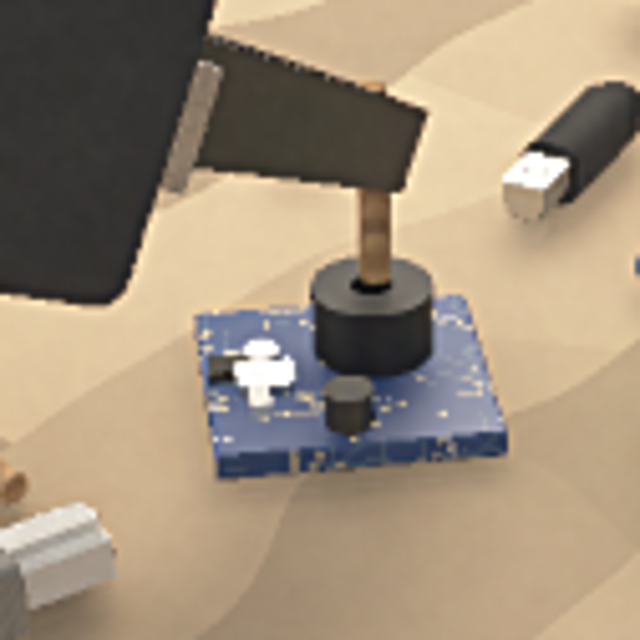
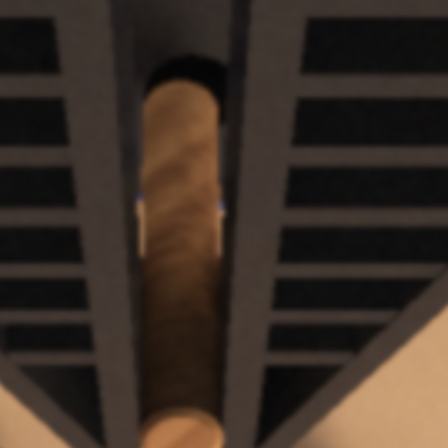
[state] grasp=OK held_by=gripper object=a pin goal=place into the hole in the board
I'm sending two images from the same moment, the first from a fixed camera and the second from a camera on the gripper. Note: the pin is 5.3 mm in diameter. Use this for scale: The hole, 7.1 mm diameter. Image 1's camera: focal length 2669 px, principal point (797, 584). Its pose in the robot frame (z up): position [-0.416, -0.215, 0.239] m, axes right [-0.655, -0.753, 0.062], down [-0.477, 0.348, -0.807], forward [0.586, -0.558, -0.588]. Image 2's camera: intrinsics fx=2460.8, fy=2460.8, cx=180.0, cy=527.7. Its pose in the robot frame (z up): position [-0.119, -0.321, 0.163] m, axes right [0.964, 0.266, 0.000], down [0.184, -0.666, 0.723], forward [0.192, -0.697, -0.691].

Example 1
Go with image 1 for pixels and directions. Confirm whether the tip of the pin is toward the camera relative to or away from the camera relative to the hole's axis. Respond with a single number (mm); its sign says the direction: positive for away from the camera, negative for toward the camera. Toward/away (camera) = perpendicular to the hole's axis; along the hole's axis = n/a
-0.6
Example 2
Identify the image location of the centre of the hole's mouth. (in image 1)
(371, 284)
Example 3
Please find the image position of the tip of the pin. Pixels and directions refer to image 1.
(375, 277)
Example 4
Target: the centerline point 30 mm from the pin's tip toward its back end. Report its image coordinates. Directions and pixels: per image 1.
(370, 110)
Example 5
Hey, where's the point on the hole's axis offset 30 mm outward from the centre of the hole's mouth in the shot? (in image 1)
(366, 118)
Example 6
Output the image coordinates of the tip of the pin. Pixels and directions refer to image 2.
(180, 108)
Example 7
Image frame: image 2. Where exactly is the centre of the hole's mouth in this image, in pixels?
(192, 94)
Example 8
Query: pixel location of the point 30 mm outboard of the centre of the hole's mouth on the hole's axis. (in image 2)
(194, 375)
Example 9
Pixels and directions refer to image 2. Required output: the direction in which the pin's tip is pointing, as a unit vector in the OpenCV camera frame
[0.00, -0.73, 0.69]
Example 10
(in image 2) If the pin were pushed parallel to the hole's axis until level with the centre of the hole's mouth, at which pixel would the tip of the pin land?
(180, 94)
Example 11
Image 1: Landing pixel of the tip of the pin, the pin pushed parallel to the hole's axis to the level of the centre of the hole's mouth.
(376, 286)
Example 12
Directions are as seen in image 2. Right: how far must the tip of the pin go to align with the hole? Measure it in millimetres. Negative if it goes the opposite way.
0.9
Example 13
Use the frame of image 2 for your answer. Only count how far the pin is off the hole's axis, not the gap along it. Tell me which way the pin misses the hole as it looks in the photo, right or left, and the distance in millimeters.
Left, 0.9 millimeters
